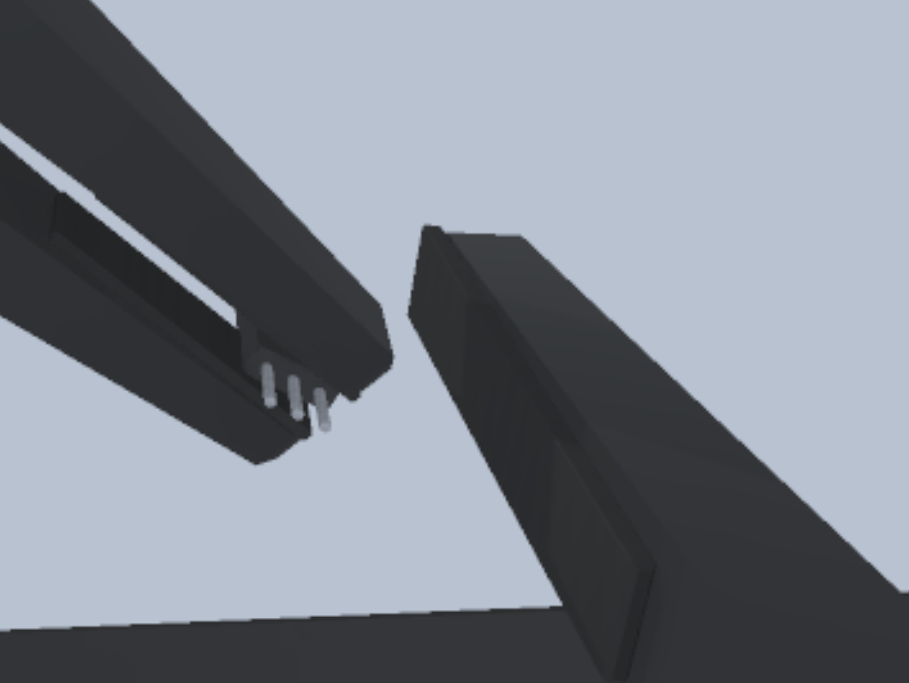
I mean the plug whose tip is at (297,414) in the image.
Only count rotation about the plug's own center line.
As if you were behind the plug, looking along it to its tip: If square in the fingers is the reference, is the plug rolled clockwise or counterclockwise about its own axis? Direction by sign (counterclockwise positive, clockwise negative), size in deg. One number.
-16

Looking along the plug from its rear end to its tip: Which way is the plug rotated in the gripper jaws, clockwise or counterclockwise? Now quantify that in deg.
clockwise, 16 degrees

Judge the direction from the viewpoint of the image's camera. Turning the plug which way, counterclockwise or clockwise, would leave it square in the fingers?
clockwise
